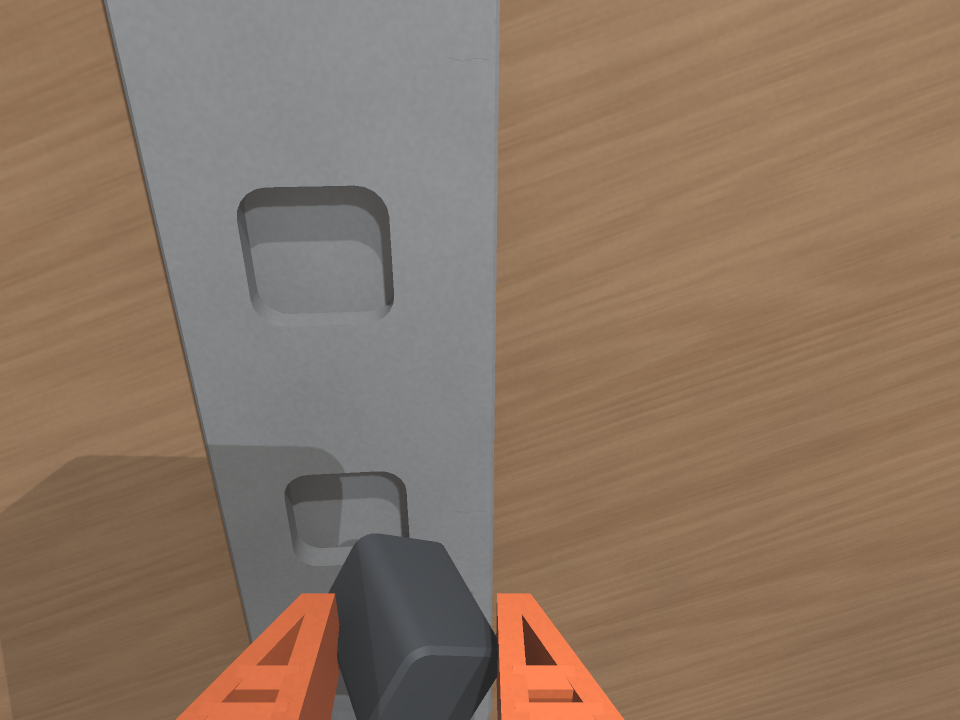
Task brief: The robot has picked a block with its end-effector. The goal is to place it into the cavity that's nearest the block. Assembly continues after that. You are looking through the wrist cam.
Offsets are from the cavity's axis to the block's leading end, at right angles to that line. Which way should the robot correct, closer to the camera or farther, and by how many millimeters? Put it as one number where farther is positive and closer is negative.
-4.1 mm
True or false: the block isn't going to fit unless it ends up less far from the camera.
True
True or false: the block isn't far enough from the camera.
False
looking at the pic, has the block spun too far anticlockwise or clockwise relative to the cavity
clockwise
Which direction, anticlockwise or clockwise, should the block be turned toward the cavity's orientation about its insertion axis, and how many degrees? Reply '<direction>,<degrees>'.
anticlockwise,31
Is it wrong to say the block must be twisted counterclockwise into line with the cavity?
No
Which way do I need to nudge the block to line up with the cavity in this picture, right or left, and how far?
Left, 6.0 mm
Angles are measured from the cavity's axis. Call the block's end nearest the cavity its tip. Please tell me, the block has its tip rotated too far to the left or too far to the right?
Too far to the left.
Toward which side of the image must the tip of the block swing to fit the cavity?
Right
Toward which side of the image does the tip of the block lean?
Left
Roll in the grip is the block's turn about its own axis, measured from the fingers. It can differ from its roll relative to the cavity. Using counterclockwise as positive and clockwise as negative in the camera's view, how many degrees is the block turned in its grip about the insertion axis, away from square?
-31°
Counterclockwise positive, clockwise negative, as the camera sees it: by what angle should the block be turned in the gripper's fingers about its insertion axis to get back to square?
31°
